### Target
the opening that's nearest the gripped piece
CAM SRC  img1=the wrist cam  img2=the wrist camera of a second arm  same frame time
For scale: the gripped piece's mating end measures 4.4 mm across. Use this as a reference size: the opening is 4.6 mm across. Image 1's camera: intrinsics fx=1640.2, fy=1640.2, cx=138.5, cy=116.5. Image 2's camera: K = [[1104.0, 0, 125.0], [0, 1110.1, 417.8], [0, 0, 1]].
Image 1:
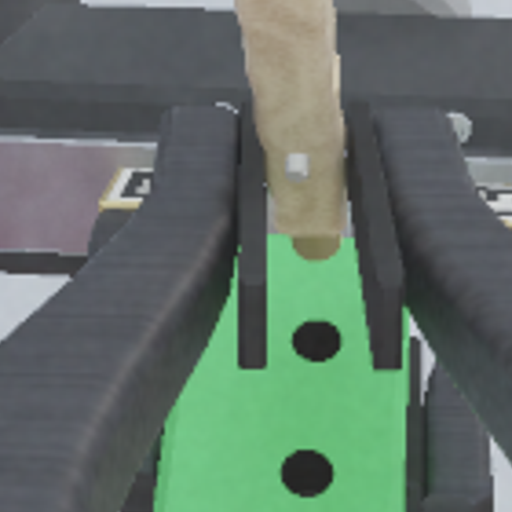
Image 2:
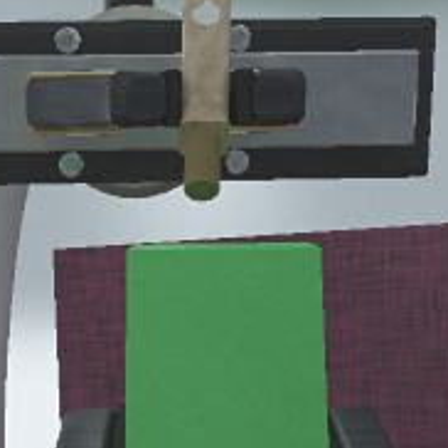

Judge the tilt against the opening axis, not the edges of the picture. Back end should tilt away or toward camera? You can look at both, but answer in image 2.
toward
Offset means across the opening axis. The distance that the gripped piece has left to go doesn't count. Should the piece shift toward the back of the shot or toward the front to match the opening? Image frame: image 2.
Toward the back
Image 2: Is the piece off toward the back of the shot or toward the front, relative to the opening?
Toward the front
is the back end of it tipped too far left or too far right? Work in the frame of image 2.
right
